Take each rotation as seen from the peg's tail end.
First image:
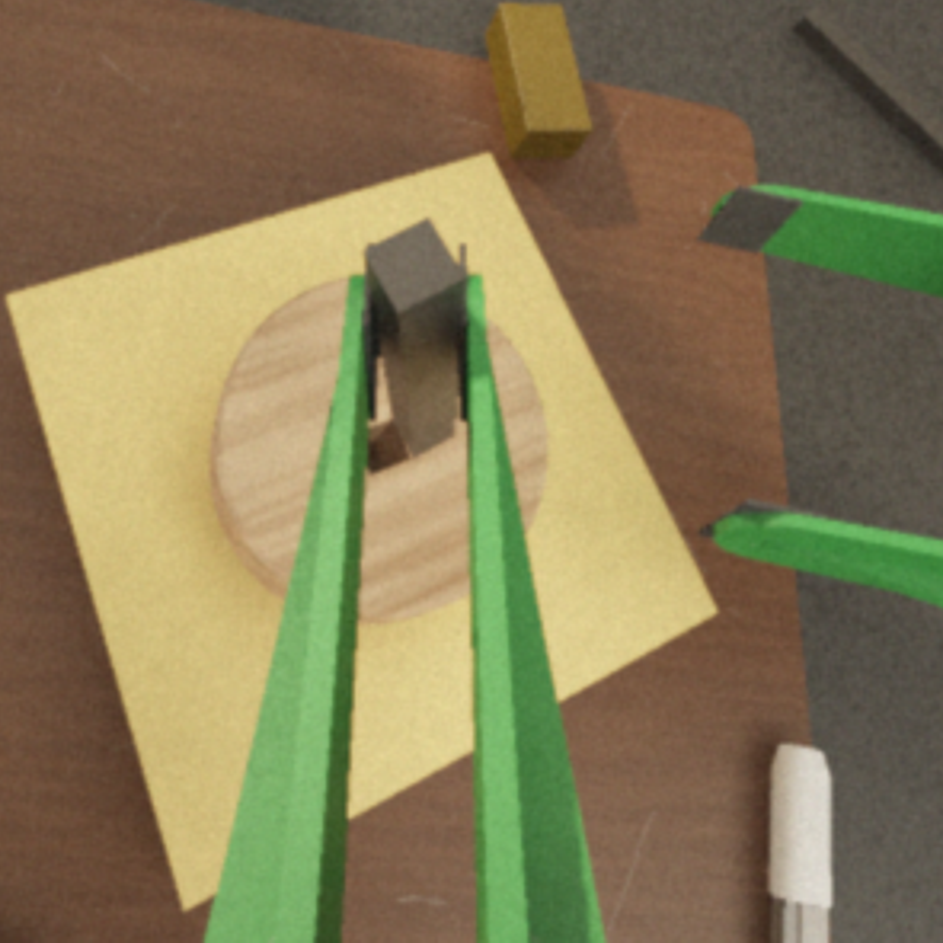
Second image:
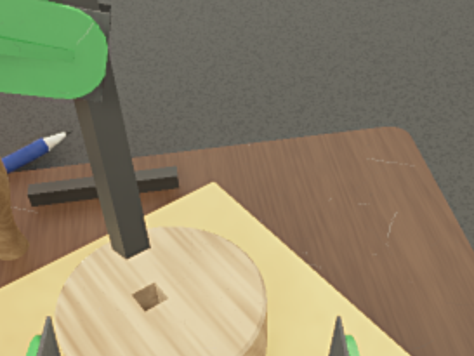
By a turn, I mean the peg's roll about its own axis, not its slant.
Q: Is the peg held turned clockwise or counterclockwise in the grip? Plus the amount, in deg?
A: Counterclockwise, 29.0 degrees
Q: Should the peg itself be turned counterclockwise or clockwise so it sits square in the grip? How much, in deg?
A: Clockwise, 29.0 degrees
